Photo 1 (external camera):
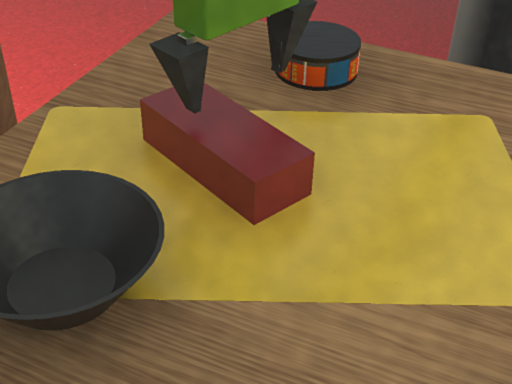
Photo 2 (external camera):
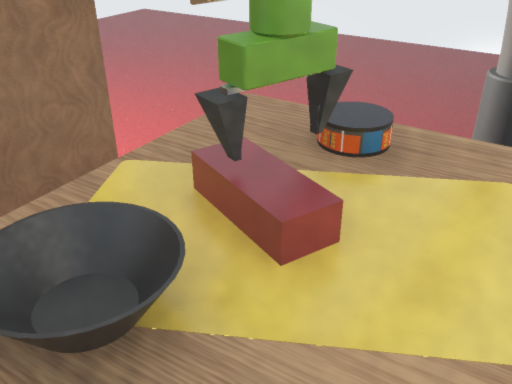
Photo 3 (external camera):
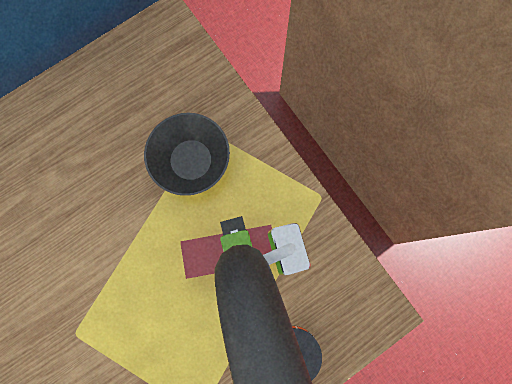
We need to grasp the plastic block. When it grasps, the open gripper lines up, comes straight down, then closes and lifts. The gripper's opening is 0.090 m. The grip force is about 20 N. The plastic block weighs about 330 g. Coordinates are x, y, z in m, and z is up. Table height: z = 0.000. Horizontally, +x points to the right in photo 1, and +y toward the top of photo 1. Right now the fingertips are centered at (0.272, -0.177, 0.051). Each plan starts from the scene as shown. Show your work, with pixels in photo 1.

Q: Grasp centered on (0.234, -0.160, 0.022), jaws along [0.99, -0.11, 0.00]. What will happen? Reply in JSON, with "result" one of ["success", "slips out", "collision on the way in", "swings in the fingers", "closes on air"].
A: Open fingertips: (144, 104) and (246, 112)
Their height above the table: 0.022 m
Way in: clear.
The fingers overlap it by 0.019 m from their tips.
They meet a corner or a slope.
That's too steep for friction to hold.
Answer: {"result": "slips out"}

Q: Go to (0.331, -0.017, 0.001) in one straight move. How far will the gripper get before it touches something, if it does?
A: Path of the gripper's tip: (237, 89) to (296, 56)
Height above the table: 0.051 m to 0.001 m
After 0.039 m, a finger hits the plastic block at (211, 97).
Answer: About 0.039 m

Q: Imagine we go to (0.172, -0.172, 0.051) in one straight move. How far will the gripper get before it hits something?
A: Path of the gripper's tip: (237, 89) to (118, 84)
Height above the table: 0.051 m to 0.051 m
Nothing is in the way.
Answer: All the way

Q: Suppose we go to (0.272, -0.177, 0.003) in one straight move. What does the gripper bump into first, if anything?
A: Path of the gripper's tip: (237, 89) to (237, 138)
Height above the table: 0.051 m to 0.003 m
After 0.012 m, a finger hits the plastic block at (193, 119).
Answer: The plastic block

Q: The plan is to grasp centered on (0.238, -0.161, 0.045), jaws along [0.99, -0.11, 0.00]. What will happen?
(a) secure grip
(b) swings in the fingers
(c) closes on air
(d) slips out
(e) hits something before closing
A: Open fingertips: (146, 81) and (250, 89)
Their height above the table: 0.045 m
Way in: clear.
Between the pads: nothing. They close 0.005 m short of it.
Answer: c

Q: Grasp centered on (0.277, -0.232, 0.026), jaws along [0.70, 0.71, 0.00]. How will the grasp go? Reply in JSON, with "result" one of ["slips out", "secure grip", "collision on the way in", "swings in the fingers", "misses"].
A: Open fingertips: (199, 175) and (280, 130)
Their height above the table: 0.026 m
Way in: clear.
The fingers overlap it by 0.015 m from their tips.
Width at the pads: 0.060 m
Once gripped, the pads press on it about 5° from head-on.
Weight: about 330 g
Center of mass: (223, 145), 0.023 m horizontally from the middle of where it's gripped
The pads can hold that.
Answer: {"result": "secure grip"}
